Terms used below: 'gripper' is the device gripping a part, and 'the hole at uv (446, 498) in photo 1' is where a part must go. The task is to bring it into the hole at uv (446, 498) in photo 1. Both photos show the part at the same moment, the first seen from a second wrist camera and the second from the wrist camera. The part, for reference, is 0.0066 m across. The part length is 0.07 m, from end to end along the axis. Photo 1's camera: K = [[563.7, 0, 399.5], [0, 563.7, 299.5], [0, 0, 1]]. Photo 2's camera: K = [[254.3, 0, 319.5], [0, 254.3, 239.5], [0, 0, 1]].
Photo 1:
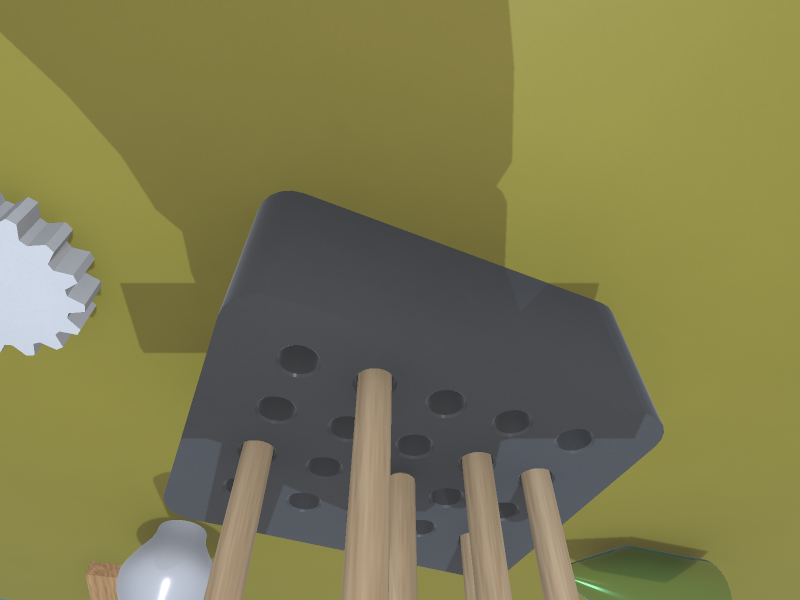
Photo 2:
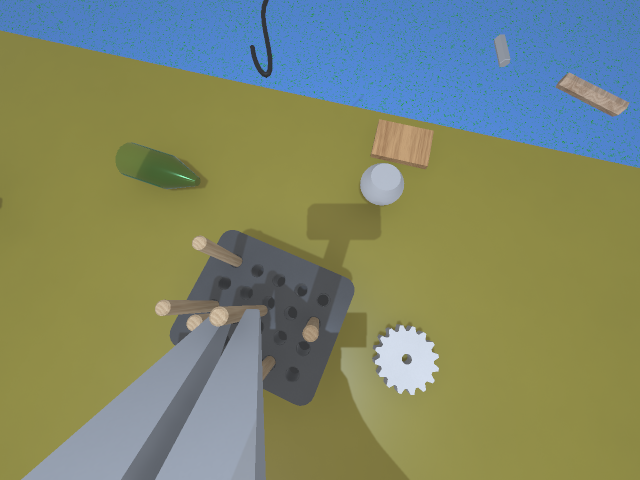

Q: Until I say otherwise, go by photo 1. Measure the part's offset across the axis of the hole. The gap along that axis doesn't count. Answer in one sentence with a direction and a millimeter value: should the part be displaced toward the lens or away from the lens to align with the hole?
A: It should be displaced 11.1 mm away from the lens.

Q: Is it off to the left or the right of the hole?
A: left

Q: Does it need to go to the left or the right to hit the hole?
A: right
